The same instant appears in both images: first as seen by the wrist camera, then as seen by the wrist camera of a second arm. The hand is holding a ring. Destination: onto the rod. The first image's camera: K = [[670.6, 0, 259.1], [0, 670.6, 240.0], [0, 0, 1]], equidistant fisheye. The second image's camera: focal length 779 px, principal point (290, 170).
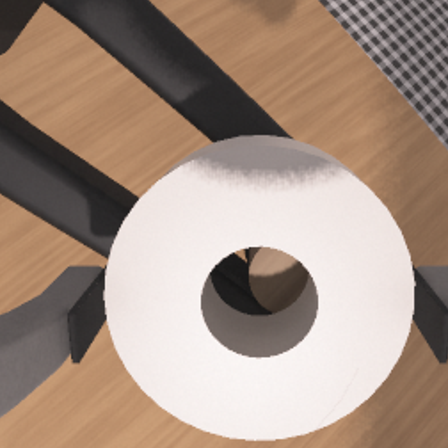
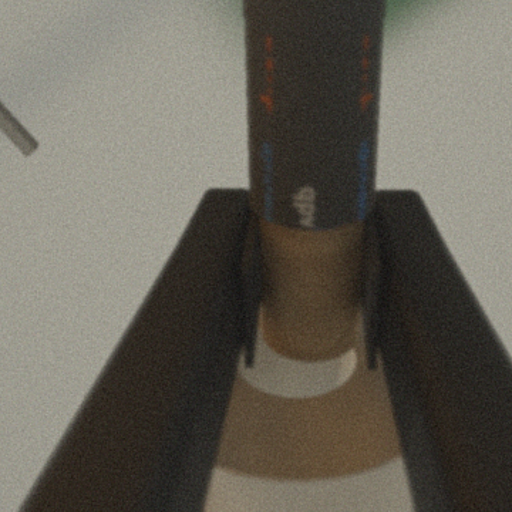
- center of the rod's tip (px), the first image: (290, 276)
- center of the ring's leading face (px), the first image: (259, 268)
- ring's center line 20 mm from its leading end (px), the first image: (259, 300)
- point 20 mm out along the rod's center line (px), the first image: (295, 309)
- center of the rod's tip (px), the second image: (310, 331)
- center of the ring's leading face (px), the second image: (296, 357)
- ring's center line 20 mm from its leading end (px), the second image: (296, 448)
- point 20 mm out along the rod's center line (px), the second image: (309, 420)
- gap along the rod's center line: 0.8 mm
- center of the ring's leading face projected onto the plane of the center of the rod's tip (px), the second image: (296, 353)
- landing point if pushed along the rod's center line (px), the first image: (259, 267)
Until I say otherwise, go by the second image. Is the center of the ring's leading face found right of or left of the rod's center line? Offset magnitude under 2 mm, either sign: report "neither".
left
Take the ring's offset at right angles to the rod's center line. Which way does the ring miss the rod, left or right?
left
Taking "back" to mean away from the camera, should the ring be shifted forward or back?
back
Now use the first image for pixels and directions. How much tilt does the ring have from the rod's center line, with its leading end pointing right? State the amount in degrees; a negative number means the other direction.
0
